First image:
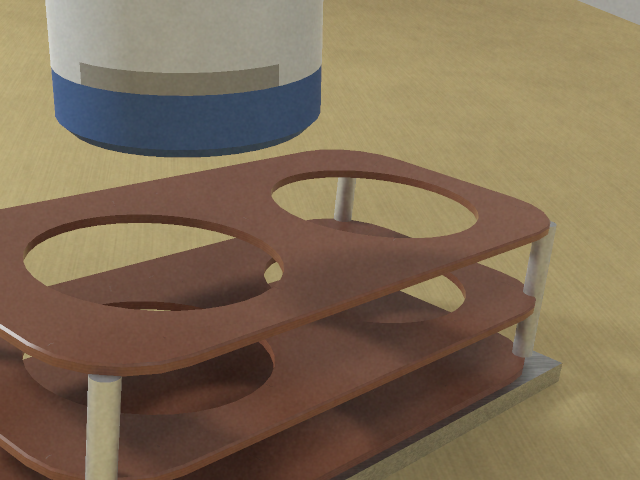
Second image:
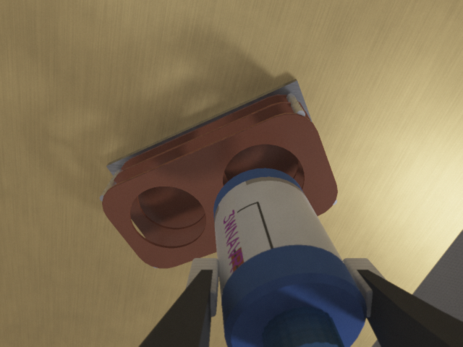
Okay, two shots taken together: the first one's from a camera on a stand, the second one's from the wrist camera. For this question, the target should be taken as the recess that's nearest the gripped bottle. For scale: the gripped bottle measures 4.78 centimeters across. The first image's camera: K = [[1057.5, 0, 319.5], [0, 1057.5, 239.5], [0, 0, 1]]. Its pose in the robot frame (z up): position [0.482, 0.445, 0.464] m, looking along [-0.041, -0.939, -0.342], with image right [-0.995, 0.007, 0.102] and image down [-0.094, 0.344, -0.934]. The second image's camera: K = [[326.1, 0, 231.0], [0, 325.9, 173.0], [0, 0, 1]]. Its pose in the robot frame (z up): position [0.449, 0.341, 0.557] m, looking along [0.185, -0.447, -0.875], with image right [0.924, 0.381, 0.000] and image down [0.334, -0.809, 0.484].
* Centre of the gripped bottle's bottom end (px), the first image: [189, 118]
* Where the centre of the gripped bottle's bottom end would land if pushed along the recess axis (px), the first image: [181, 257]
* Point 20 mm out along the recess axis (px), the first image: [161, 156]

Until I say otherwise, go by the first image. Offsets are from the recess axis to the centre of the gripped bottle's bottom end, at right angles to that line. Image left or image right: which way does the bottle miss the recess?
Image right

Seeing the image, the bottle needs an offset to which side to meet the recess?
The left
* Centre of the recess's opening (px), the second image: [263, 181]

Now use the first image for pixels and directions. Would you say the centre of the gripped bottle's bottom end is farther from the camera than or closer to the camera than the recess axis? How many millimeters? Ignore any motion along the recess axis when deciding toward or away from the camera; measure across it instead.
Farther, 0.8 mm
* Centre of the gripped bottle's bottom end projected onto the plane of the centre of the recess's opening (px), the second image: [255, 180]
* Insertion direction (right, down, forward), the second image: [0.00, -0.48, 0.88]
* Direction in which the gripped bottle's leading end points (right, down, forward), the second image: [-0.10, -0.46, 0.88]
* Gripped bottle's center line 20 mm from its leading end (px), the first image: [186, 8]

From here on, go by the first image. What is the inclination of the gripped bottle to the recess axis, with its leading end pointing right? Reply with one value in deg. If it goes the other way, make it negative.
+5
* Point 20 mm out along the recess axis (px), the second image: [266, 200]
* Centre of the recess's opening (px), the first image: [156, 257]
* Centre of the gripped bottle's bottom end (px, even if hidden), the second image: [258, 207]

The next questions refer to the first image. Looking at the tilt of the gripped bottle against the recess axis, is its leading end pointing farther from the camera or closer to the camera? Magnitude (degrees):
Farther, 3 degrees
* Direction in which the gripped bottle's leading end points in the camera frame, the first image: [-0.02, 0.92, 0.40]
